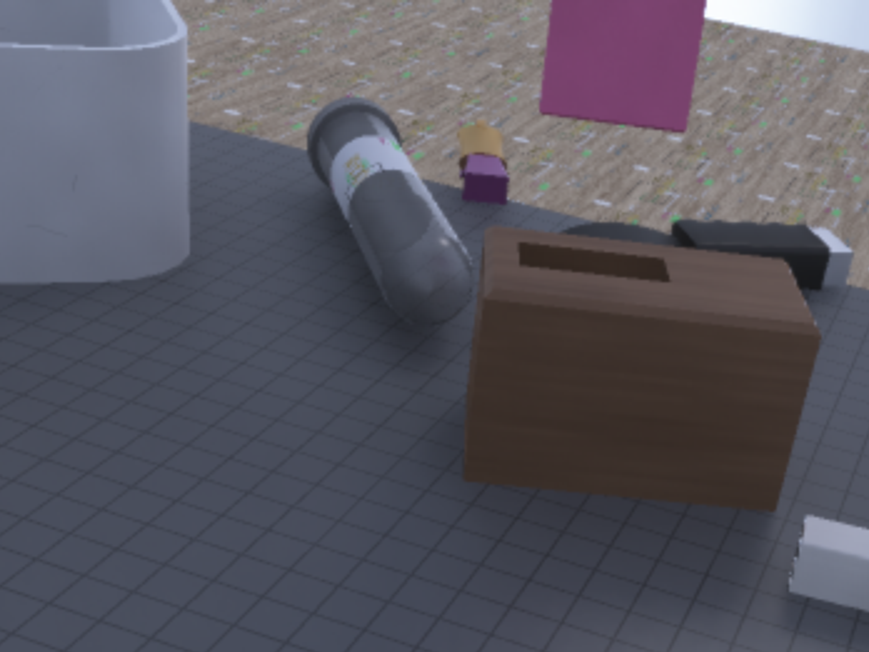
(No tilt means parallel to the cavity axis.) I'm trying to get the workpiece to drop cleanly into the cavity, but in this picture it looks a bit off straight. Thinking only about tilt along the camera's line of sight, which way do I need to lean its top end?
Toward the camera
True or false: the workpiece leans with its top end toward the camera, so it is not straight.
False
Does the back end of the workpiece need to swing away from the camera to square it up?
No
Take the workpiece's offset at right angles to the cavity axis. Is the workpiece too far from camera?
Yes
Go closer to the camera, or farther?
Closer.
